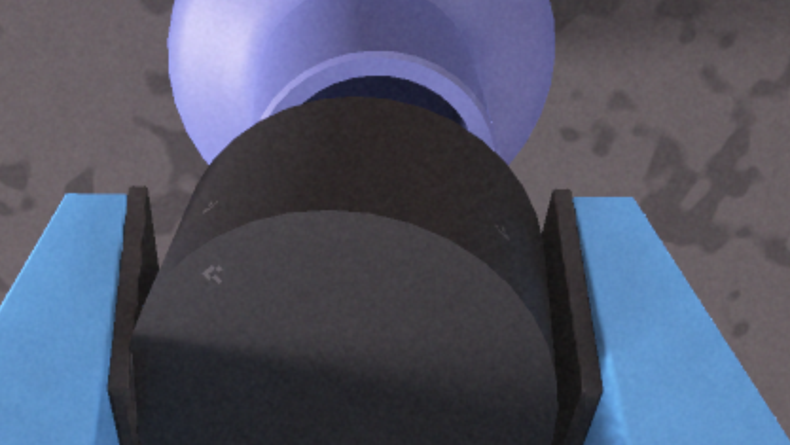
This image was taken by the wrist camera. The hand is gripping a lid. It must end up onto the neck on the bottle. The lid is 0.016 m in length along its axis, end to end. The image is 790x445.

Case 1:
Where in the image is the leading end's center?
(360, 266)

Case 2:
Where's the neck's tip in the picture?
(374, 173)

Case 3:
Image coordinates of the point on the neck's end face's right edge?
(500, 160)

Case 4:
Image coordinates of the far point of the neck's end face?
(384, 281)

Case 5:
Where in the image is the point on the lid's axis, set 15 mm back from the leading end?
(340, 393)

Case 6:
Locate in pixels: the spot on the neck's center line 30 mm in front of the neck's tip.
(399, 402)

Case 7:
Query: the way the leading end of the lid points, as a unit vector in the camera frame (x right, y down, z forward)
[0.10, -0.52, 0.85]

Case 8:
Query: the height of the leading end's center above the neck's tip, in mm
14.5 mm

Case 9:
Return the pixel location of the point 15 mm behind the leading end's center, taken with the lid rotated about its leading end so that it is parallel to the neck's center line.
(371, 396)

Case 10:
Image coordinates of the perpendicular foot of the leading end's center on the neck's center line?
(384, 267)

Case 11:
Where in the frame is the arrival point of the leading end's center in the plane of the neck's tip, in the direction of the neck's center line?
(353, 172)

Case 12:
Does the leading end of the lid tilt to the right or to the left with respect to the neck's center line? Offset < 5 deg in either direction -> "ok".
Right

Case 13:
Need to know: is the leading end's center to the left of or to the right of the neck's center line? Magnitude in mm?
Left, 1.6 mm

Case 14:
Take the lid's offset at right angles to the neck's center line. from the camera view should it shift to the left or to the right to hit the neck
to the right
